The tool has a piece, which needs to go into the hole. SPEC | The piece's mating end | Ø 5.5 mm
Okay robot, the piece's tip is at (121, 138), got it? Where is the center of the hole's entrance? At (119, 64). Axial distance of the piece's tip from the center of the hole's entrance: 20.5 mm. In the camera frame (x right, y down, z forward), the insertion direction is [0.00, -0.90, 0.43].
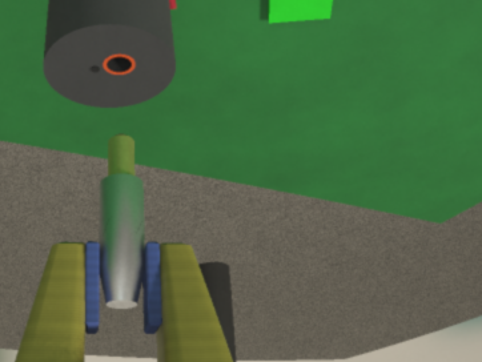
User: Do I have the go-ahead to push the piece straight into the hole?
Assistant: Yes. It's lined up and straight, so guide it straight in.
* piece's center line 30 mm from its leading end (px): (121, 273)
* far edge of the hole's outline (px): (119, 72)
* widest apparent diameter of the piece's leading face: 18 px
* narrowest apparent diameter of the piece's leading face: 10 px
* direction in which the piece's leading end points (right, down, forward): [0.01, -0.89, 0.45]
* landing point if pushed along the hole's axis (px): (119, 64)
